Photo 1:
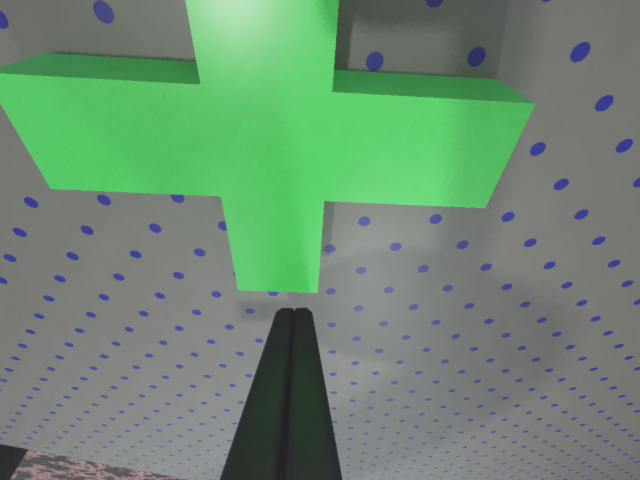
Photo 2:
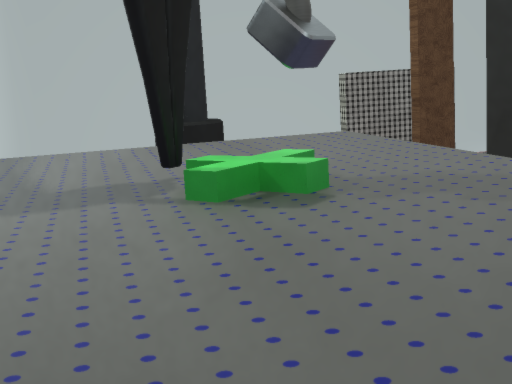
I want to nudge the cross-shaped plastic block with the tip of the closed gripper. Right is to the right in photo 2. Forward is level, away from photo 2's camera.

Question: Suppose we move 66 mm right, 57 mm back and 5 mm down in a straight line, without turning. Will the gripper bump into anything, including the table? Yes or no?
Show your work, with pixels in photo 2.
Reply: Path of the gripper's tip: (171, 167) to (265, 180)
Height above the table: 12 mm to 7 mm
After 16 mm, a finger hits the cross-shaped plastic block at (187, 159).
Answer: Yes
